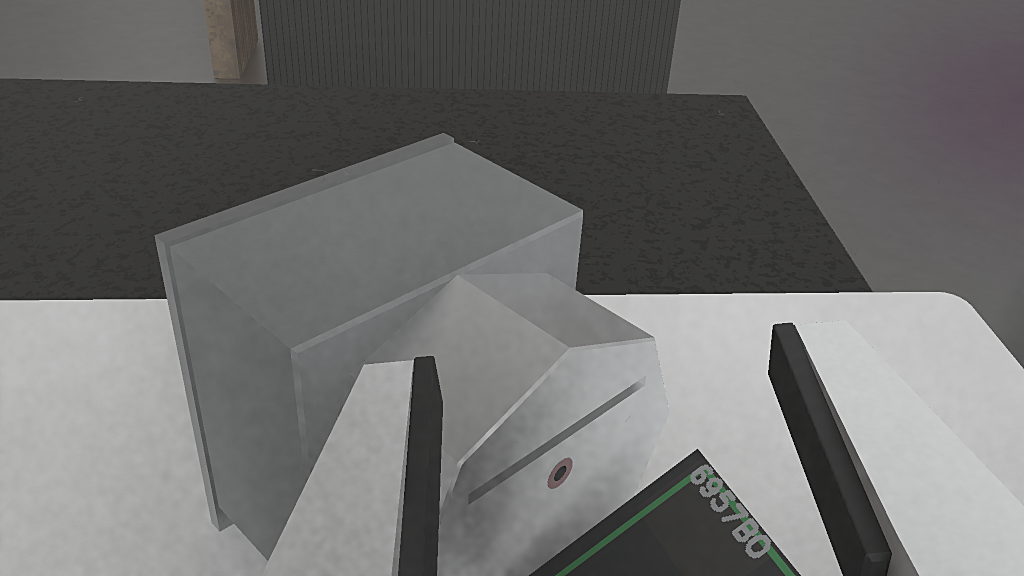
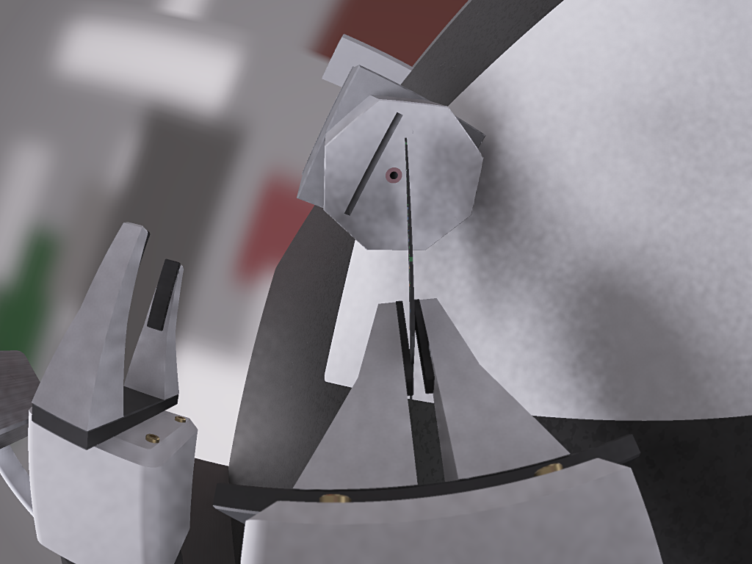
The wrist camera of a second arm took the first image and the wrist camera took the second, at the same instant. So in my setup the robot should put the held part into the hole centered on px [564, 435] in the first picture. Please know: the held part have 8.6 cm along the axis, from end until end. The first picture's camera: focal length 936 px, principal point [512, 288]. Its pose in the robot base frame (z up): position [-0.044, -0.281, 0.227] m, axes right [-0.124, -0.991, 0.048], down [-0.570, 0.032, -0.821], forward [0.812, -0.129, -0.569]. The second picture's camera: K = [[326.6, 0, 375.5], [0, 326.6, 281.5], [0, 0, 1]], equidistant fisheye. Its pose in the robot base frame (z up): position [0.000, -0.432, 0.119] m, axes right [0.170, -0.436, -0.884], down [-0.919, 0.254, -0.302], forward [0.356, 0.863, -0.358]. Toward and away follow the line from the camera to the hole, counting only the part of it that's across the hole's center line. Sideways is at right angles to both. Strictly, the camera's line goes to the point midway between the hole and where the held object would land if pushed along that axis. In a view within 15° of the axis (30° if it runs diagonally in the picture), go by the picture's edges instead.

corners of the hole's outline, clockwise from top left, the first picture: [468, 494], [646, 375], [644, 385], [468, 505]
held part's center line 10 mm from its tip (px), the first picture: [621, 556]
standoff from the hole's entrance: 13.2 mm
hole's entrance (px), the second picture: [372, 165]
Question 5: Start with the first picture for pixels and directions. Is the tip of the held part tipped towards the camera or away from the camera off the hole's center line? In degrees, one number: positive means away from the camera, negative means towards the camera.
+13
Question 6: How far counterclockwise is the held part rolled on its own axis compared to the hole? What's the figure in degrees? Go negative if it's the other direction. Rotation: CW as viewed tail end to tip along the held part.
+33
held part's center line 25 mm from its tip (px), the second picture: [409, 227]
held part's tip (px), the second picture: [407, 189]
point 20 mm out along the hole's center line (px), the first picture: [634, 486]
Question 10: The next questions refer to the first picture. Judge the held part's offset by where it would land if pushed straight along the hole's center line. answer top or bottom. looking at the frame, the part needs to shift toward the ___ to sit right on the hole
top
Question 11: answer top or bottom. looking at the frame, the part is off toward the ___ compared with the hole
bottom
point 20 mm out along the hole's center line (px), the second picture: [377, 178]
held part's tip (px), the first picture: [600, 522]
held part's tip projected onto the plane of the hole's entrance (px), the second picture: [401, 180]
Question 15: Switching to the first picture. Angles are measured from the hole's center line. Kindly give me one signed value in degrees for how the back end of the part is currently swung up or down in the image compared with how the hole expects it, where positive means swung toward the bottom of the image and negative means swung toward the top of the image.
+16°
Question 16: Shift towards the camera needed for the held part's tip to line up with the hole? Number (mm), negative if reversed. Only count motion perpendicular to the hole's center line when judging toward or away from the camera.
+12.7
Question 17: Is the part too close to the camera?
No.
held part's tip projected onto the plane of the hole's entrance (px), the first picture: [556, 489]
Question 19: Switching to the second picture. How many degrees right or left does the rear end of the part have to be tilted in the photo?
17° right.
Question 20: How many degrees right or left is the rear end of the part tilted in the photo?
17° left.
